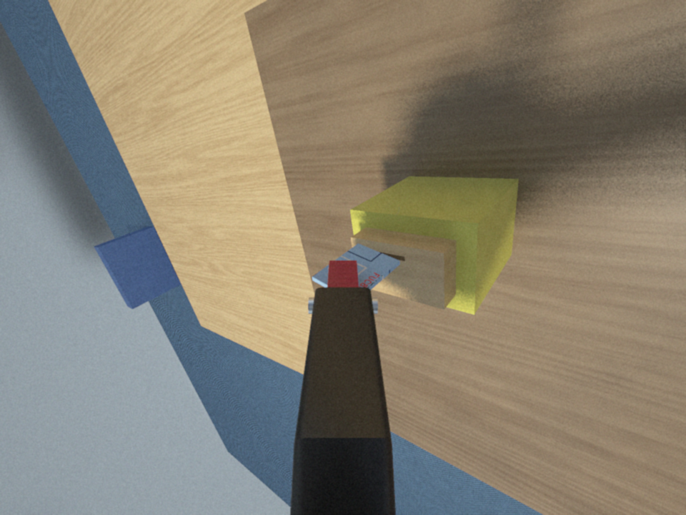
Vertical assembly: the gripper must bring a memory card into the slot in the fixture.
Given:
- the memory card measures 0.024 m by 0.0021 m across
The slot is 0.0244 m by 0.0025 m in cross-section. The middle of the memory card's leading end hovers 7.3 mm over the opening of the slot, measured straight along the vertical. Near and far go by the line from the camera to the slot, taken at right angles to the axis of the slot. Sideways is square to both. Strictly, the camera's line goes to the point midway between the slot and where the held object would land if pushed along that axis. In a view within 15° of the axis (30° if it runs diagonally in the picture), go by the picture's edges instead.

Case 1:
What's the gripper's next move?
Tilt the memory card's back end 6° towards the camera, pivoting on its leading end. Twist it 10° counterclockwise, as seen from its back end. Move the memory card 1.9 mm down in the image and 5.0 mm away from the camera. Then push it straight in.
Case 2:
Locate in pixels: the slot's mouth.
(383, 254)
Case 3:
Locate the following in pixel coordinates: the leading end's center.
(378, 253)
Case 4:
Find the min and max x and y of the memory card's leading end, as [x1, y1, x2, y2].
[358, 243, 400, 264]
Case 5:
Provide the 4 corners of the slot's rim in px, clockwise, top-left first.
(362, 248), (404, 256), (405, 261), (363, 253)
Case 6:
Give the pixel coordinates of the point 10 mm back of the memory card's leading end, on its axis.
(365, 263)
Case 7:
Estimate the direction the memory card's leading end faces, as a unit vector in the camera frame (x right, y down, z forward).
[0.66, -0.48, 0.58]
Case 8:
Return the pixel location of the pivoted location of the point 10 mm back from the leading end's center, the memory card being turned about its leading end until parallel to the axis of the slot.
(366, 262)
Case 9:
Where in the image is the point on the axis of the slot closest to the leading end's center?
(375, 261)
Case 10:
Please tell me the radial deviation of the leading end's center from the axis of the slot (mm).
5.3 mm
